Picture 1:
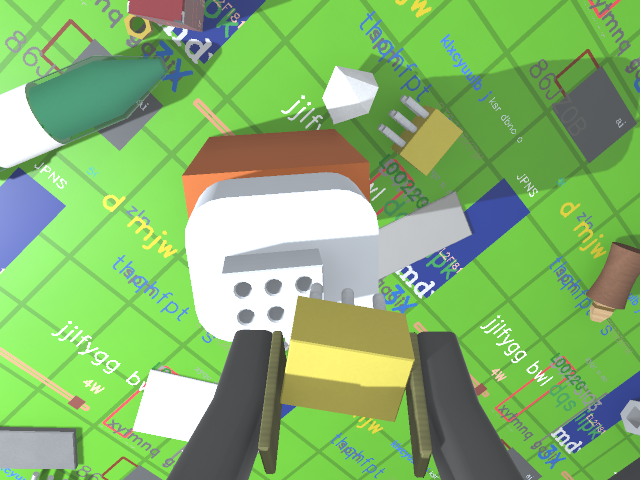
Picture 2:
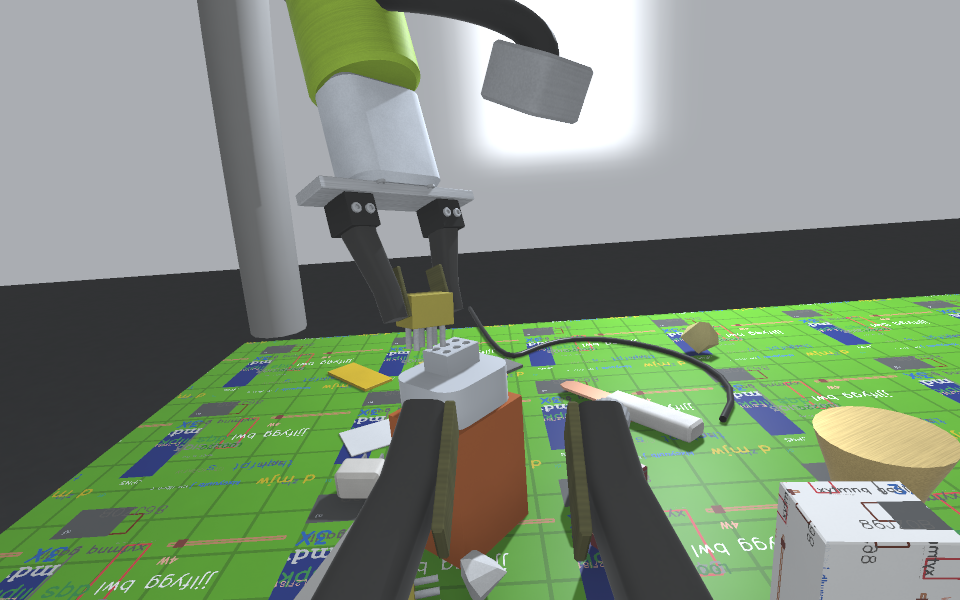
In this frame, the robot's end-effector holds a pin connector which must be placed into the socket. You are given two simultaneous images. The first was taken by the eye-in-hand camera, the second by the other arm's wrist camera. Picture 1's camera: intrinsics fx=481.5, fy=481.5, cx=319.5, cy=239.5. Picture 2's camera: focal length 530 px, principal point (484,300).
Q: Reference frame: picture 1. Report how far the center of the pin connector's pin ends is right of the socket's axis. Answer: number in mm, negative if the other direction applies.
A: 17
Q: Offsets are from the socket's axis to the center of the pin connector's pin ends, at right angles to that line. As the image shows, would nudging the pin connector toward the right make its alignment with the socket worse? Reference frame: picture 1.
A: Yes
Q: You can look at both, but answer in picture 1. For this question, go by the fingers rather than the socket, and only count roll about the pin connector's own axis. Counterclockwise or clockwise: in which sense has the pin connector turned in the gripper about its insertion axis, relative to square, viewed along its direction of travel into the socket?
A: Clockwise
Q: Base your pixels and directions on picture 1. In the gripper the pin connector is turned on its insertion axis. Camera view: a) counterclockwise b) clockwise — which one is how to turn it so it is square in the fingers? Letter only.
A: a
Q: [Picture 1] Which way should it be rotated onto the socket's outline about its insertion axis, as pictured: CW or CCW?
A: CCW
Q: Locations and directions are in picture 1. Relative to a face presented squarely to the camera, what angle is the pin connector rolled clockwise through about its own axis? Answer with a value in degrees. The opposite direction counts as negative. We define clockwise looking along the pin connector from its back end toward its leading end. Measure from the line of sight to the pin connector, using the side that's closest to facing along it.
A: 11
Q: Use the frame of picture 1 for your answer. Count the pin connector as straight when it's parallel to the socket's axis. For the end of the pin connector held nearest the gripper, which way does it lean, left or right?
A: left
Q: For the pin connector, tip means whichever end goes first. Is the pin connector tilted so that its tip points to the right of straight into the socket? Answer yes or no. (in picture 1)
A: yes
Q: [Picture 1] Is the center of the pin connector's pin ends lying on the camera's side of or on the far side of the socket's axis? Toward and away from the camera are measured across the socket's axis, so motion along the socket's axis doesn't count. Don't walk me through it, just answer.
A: far side
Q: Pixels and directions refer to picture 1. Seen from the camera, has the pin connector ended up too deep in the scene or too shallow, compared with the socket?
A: Too deep
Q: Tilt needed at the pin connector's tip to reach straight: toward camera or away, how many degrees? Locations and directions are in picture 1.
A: Away, 3°
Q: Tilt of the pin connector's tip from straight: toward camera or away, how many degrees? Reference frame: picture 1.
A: Toward, 3°
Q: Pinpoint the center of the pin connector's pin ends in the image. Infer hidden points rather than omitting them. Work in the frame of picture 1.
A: (344,306)
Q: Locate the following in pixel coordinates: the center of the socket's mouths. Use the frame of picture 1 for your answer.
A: (275,301)
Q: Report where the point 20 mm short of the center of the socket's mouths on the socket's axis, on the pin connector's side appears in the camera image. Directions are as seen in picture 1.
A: (278,342)
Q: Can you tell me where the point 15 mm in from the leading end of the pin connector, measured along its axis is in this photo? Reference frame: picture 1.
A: (344,341)
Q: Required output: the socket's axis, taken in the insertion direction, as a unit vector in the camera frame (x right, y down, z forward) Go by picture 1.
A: [-0.11, -0.35, 0.93]
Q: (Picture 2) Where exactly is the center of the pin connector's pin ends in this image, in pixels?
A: (426,347)
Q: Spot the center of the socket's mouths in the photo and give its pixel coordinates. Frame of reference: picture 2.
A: (450,345)
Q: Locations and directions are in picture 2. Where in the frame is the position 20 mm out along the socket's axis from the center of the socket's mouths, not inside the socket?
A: (447,311)
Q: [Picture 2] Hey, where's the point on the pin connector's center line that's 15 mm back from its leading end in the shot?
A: (425,319)
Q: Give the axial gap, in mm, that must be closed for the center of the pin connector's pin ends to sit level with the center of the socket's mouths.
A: 5 mm
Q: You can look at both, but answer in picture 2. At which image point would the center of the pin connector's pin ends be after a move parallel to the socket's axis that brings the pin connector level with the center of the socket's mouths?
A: (426,355)
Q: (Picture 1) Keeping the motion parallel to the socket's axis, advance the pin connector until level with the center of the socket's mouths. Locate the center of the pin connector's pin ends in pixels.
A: (342,298)
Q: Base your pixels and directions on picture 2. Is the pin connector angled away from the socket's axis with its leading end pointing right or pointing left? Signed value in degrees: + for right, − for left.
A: -4
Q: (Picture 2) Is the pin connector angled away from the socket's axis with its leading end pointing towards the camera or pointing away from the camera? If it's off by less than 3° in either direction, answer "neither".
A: towards
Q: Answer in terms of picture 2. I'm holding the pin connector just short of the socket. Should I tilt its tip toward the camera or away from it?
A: Away from the camera.
